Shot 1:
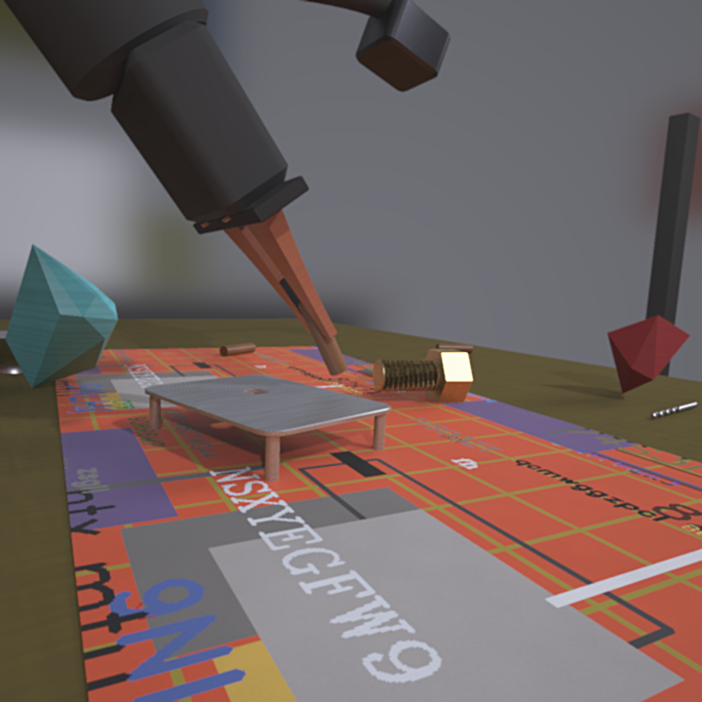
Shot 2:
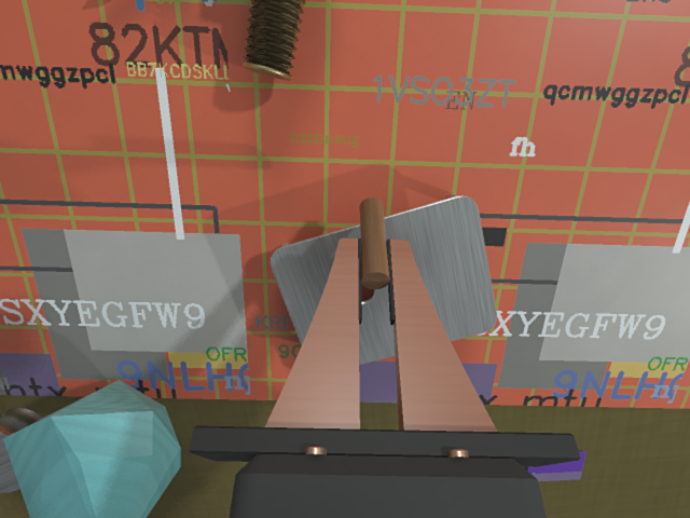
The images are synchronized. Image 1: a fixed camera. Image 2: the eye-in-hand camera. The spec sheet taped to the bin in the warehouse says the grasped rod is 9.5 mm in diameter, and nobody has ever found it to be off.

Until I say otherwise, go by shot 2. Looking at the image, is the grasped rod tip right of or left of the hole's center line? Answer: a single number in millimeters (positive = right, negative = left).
11.0
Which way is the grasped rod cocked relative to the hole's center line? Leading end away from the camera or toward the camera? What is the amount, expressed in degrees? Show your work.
Leading end at [371, 206]
30 mm back along its center line: [374, 261]
If it were straight, that would be at [378, 224]
The difference has a component of 39.1 px away from the camera
At about 2.77 px/mm, that's 39.1 / 2.77 = 14.1 mm
Its back end leans asin(14.1 / 30) = 28° that way, so its leading end points toward the camera
Final answer: toward, 28°
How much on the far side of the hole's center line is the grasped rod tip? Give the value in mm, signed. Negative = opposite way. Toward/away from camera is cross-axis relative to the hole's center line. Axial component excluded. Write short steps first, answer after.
Shot 2: leading end at [371, 206], hole at [362, 292]
Shot 1: leading end at [338, 370], hole at [255, 391]
Let g be the gap along the axis, d the offset away from shot 2's camera, and s the offset to the right in shot 2
s ≈ 11.0 mm
In shot 2 it looks -34.2 mm out along the axis: 0.42 g + 0.9 d - 0.07 s = -34.2
In shot 1 it looks 10.9 mm out along the axis: 0.98 g - 0.11 d - 0.17 s = 10.9
Solving: g = 8.4 mm, d = -41.1 mm
Final answer: -41.1
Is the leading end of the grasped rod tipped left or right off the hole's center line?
right
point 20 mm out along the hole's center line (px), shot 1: [257, 348]
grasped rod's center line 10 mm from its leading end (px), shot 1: [330, 353]
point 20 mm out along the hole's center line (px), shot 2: [365, 312]
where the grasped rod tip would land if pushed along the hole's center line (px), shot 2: [369, 202]
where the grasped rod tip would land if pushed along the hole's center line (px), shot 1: [338, 387]
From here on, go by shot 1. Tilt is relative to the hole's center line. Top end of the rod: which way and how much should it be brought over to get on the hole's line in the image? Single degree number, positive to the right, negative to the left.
26°
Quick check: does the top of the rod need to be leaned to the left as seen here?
No.
